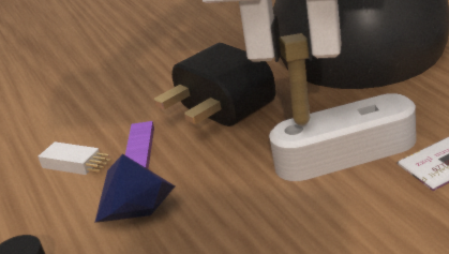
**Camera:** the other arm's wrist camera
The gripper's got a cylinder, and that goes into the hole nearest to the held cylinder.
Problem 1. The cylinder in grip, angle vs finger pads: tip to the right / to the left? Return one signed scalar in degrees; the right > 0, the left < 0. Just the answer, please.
-1

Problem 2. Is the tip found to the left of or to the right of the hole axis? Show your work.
Tip at (302, 124), hole at (293, 129)
Gap along the axis ≈ 3.1 mm
Pushed straight in, it lands at (303, 131)
Its miss has a component of 9.1 px to the right
Scale that way ≈ 2.54 px/mm
Offset = 9.1 / 2.54 = 3.6 mm
=> right

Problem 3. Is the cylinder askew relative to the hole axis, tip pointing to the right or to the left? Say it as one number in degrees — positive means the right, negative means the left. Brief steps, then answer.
Tip at (302, 124)
30 mm back along its center line: (295, 52)
If it were straight, that would be at (293, 56)
The difference has a component of 2.9 px to the right
At about 2.7 px/mm, that's 2.9 / 2.7 = 1.1 mm
Its upper end leans asin(1.1 / 30) = 2° that way, so its tip points to the left
=> -2

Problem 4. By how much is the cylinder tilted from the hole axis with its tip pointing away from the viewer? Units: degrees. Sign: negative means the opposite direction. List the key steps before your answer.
Tip at (302, 124)
30 mm back along its center line: (295, 52)
If it were straight, that would be at (293, 56)
The difference has a component of 4.8 px away from the viewer
At about 1.22 px/mm, that's 4.8 / 1.22 = 3.9 mm
Its upper end leans asin(3.9 / 30) = 7° that way, so its tip points toward the viewer
=> -7

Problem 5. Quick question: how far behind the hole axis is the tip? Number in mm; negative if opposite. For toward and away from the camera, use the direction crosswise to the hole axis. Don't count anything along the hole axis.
-2.3

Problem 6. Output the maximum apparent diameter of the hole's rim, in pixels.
19 px

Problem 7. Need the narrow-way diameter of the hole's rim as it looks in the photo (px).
10 px

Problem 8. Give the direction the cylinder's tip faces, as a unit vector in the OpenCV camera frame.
[0.06, 0.91, 0.42]
